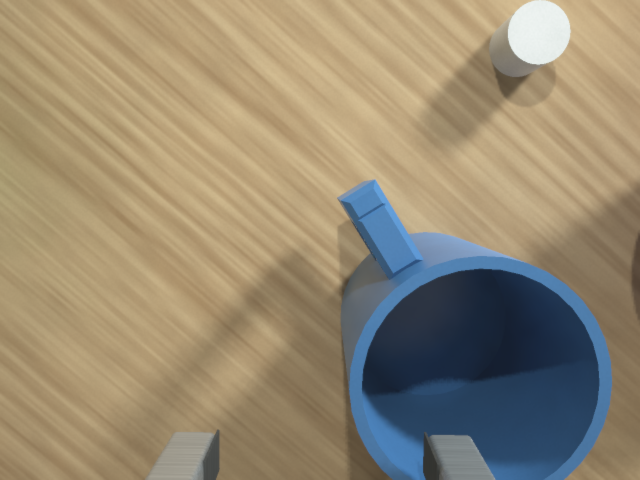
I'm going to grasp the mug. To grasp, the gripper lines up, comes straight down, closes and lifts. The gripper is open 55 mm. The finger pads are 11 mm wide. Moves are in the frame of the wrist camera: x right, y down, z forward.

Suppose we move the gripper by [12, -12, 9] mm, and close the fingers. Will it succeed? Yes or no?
Yes
